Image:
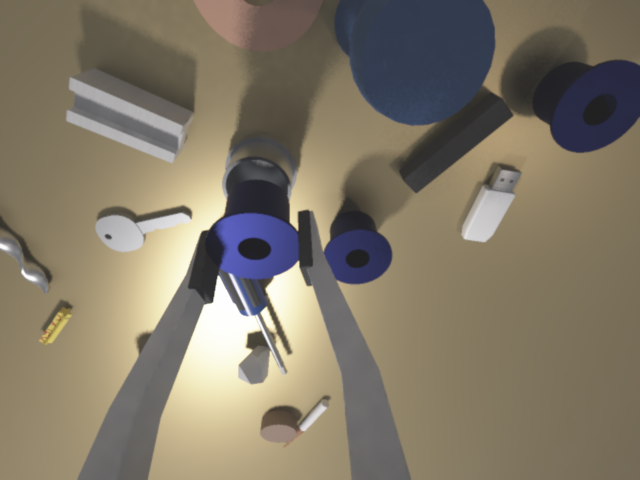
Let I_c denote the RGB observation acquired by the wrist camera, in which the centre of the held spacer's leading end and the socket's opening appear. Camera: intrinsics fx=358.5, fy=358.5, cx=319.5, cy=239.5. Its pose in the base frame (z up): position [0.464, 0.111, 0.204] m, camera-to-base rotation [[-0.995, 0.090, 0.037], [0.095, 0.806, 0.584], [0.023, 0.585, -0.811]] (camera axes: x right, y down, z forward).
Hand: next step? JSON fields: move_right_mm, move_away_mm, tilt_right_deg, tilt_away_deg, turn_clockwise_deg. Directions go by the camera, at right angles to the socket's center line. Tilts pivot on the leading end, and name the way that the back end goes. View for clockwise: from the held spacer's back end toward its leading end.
{"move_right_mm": -2.3, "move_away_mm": -0.2, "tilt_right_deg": -5, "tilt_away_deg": -9, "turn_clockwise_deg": 0}

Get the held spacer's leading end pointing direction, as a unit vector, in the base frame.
[0.02, -0.18, -0.98]

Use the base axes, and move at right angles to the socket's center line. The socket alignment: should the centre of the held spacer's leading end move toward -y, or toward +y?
-y

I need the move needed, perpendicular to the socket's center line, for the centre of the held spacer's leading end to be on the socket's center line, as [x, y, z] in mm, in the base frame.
[2.1, -1.1, 0.0]

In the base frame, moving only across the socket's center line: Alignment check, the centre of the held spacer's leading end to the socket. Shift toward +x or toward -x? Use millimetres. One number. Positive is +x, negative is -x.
2.1

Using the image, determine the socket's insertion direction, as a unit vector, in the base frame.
[0.00, 0.00, -1.00]

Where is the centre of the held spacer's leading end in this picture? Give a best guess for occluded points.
(258, 204)

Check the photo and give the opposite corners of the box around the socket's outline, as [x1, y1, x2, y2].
[225, 160, 287, 215]

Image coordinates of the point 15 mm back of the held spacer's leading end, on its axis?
(256, 228)

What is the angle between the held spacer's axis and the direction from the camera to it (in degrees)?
40.3

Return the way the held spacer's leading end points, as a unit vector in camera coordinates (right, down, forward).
[-0.06, -0.72, 0.70]

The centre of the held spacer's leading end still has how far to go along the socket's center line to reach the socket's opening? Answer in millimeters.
13.4 mm

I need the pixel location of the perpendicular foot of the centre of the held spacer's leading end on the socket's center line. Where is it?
(253, 203)

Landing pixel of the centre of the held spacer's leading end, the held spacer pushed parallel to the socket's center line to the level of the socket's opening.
(261, 190)
